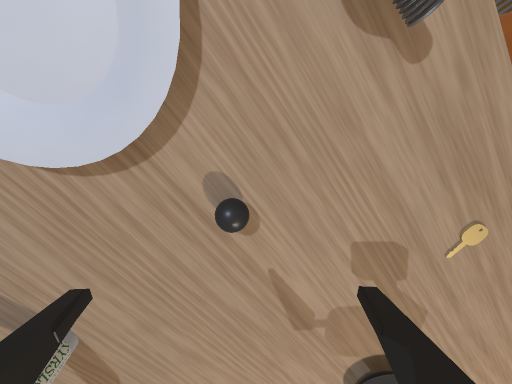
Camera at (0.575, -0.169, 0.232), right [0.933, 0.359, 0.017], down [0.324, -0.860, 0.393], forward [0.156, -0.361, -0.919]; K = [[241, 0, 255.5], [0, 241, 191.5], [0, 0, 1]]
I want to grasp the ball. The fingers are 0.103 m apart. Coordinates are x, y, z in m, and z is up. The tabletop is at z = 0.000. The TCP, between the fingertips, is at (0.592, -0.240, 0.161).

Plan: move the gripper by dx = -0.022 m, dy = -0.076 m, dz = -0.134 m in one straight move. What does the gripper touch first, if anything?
Nothing

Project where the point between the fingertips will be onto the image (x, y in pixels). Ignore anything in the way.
(193, 236)

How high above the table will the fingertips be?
0.027 m
